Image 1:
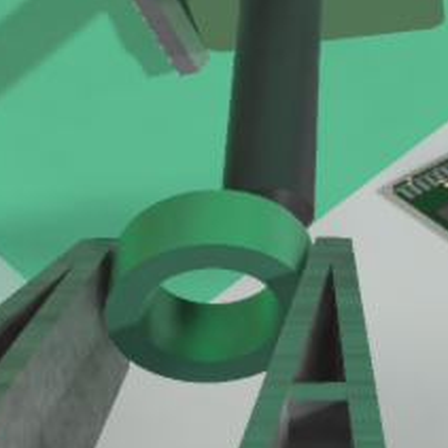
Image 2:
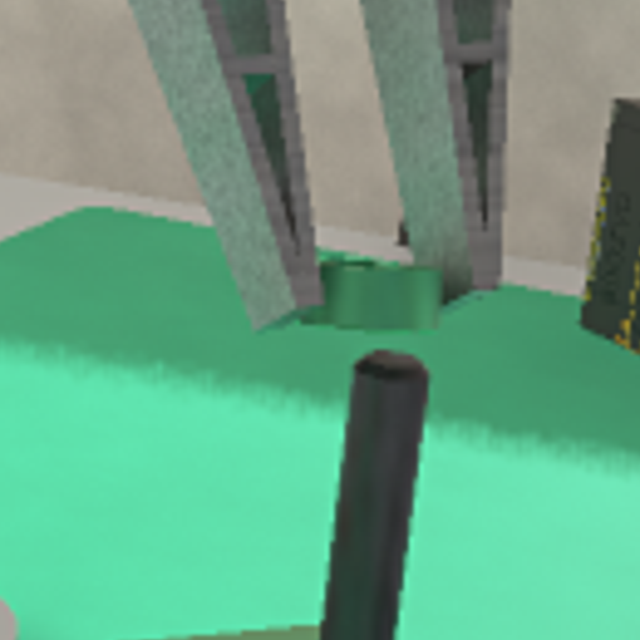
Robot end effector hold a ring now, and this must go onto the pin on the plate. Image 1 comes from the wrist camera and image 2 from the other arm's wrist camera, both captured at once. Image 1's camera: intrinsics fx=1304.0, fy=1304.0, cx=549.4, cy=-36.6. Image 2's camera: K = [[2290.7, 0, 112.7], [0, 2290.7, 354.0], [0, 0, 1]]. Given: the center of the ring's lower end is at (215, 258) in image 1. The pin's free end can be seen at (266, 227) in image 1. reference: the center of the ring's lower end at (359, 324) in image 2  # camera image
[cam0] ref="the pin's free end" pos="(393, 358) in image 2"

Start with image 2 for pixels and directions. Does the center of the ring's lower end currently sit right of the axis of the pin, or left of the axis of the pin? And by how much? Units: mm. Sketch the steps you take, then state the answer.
Leading end at (359, 324), pin at (393, 358)
Gap along the axis ≈ 4.3 mm
Pushed straight on, it lands at (355, 356)
Its miss has a component of 38.0 px left
Scale that way ≈ 7.84 px/mm
Offset = 38.0 / 7.84 = 4.8 mm
Final answer: Left, 4.8 mm

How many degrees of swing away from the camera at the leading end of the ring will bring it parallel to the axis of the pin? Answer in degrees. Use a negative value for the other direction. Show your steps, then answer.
If it were straight, the ring would be seen about 74° from end-on
It's seen about 85° from end-on
Its back end leans 85 - 74 = 11° away from the camera, so its leading end points toward the camera
Final answer: 11
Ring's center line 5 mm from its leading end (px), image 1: (212, 295)
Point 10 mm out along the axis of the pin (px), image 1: (260, 310)
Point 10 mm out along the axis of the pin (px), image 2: (402, 284)
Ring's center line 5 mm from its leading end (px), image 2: (362, 285)
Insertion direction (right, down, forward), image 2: [-0.09, 0.95, 0.30]
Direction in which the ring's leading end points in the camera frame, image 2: [-0.07, 0.99, 0.10]
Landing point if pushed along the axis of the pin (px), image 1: (219, 223)

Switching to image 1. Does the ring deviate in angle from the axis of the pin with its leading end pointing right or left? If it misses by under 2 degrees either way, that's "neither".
neither
